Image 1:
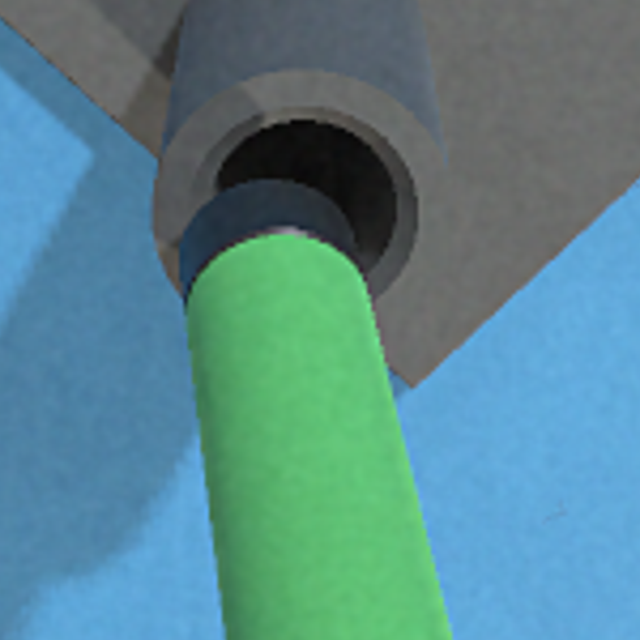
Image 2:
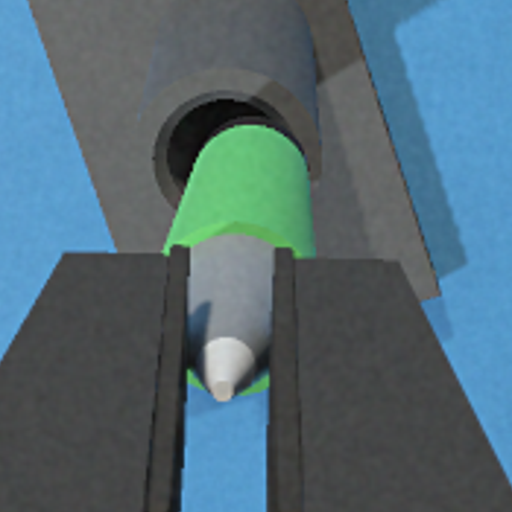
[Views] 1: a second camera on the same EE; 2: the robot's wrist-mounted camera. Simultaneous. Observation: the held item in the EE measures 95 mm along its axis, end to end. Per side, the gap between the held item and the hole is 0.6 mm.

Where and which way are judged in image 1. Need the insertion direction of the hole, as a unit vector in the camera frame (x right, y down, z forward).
[-0.07, -0.38, 0.92]

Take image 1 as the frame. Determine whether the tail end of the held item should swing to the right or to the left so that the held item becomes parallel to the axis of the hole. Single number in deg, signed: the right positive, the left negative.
-6

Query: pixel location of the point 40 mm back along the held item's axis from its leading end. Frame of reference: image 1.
(323, 560)

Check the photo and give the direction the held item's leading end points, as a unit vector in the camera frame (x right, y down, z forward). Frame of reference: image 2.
[0.01, 0.05, 1.00]

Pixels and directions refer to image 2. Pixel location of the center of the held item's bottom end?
(252, 171)

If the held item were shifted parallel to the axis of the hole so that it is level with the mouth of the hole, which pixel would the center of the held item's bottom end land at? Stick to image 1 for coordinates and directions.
(266, 234)

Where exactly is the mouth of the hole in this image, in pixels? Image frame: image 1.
(303, 216)

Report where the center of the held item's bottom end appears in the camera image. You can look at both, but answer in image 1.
(266, 250)

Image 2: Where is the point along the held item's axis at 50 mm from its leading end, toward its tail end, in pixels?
(241, 253)

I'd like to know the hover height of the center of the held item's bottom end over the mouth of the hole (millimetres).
4 mm

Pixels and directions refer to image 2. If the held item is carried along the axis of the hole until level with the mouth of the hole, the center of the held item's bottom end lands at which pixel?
(252, 160)

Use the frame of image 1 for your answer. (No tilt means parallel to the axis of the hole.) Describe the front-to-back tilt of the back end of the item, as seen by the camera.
Leaning away from the camera

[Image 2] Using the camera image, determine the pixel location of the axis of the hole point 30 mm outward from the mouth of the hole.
(218, 257)

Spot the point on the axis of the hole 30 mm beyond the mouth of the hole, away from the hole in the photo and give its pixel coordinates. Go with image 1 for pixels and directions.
(303, 361)

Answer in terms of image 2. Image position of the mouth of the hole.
(226, 160)

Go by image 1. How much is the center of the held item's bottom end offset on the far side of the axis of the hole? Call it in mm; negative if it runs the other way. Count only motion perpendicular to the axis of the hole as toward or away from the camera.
2

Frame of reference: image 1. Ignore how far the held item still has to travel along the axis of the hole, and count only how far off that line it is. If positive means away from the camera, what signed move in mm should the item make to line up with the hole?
-2 mm
